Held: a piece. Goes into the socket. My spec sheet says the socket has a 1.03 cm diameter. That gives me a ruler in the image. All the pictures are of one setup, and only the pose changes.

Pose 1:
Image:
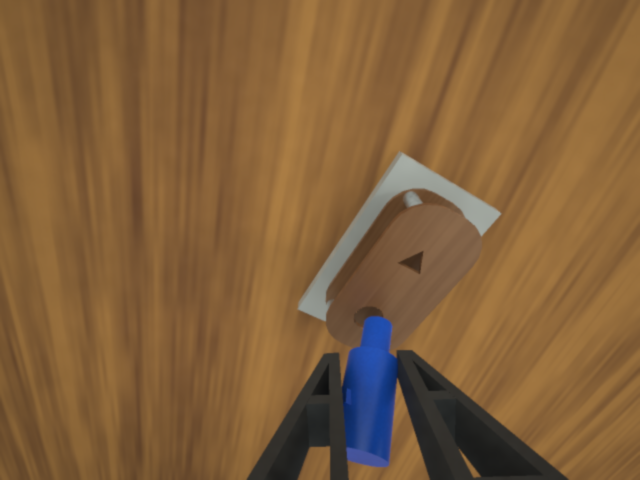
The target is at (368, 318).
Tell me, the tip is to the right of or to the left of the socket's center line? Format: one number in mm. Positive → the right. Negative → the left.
3

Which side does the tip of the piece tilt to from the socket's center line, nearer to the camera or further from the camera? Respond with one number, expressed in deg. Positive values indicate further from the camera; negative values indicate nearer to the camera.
-16

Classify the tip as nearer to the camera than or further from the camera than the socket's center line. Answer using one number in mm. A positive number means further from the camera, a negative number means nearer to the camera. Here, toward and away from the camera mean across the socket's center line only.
0
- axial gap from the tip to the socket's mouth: 4 mm

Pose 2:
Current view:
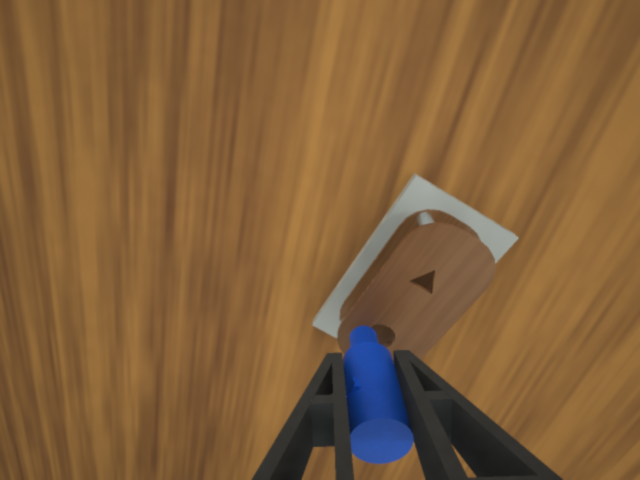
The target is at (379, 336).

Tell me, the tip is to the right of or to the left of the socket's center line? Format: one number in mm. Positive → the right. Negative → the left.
-6

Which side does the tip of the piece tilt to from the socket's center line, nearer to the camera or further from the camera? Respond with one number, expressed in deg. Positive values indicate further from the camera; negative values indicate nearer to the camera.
0

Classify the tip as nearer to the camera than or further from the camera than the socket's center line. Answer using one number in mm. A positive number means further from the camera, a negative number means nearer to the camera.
-1
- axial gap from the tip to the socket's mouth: 1 mm

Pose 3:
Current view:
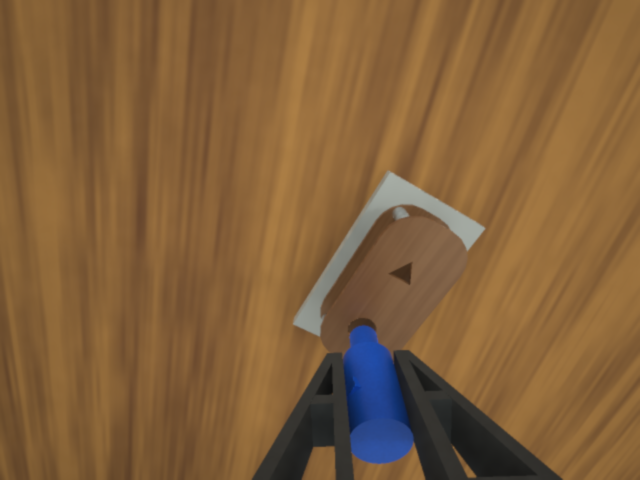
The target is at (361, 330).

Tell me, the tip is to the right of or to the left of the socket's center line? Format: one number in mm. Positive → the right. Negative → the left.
0

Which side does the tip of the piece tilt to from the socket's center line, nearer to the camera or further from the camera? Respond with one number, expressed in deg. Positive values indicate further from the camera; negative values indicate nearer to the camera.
0

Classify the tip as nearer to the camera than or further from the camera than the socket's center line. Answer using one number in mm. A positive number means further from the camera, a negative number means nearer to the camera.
0
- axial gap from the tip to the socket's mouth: 4 mm

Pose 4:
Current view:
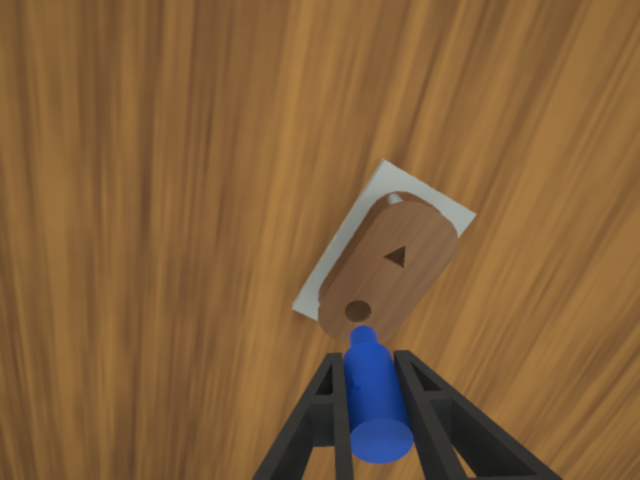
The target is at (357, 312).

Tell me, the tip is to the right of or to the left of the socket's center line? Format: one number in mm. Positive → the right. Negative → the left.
0

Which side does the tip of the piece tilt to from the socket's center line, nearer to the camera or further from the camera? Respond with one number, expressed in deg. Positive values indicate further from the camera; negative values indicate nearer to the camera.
0

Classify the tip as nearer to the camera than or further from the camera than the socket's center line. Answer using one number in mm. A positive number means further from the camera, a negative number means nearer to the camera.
3
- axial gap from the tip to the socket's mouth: 10 mm

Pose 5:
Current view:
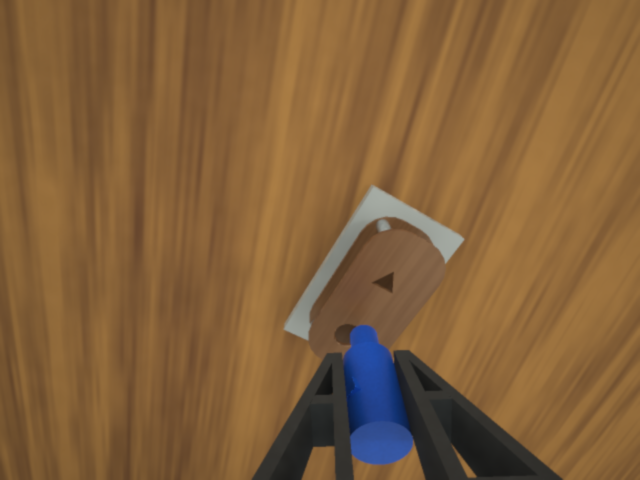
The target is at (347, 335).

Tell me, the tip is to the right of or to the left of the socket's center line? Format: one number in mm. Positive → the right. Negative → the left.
6

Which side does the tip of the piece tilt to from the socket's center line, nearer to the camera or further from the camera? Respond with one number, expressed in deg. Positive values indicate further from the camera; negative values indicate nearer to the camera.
-2

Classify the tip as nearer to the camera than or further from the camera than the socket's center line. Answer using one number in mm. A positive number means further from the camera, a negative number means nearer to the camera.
-6
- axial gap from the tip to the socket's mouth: 9 mm

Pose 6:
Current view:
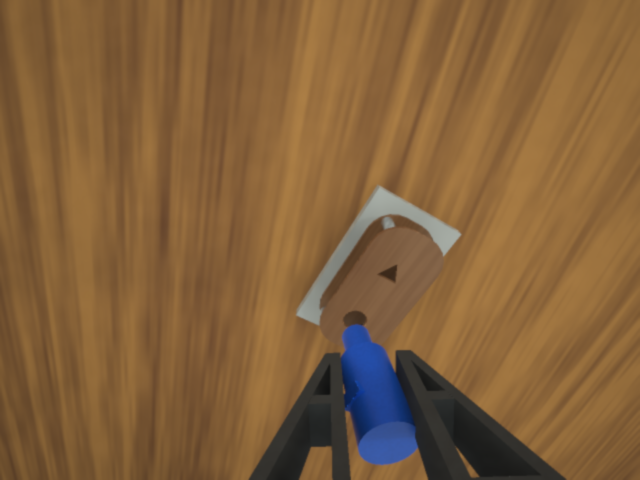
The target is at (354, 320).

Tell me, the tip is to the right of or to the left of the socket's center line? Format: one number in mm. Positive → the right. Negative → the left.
-1

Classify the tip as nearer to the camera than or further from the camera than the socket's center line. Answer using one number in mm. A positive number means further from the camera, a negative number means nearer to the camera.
-12
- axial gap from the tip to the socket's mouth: 23 mm

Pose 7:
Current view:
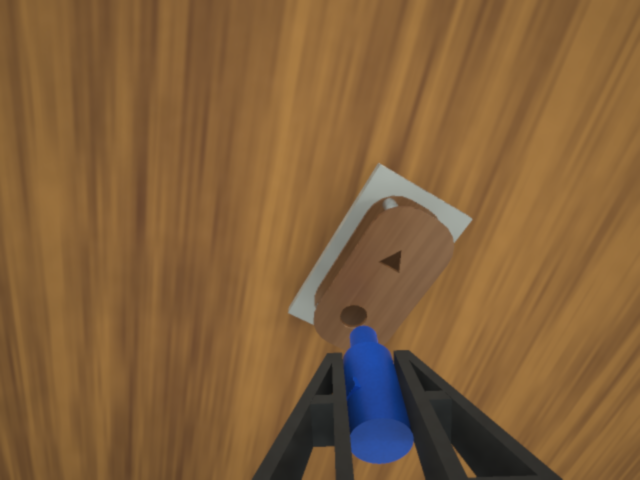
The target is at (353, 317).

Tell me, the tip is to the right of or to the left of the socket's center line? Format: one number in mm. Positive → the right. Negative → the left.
2

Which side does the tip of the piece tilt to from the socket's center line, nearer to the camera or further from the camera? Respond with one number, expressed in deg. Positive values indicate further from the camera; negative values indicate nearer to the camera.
0

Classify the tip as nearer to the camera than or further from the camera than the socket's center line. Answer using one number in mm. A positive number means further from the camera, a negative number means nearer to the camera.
2
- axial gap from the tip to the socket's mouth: 10 mm

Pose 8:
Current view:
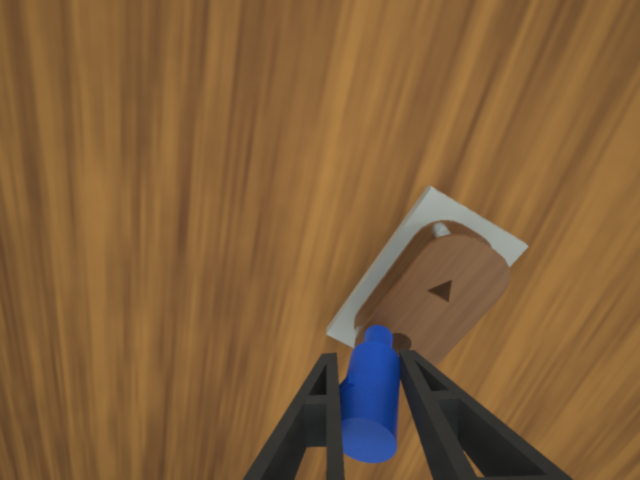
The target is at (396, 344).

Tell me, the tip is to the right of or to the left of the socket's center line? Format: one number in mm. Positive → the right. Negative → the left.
-6

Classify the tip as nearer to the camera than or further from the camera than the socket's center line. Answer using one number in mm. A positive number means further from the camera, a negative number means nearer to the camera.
-7
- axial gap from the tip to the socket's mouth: 2 mm
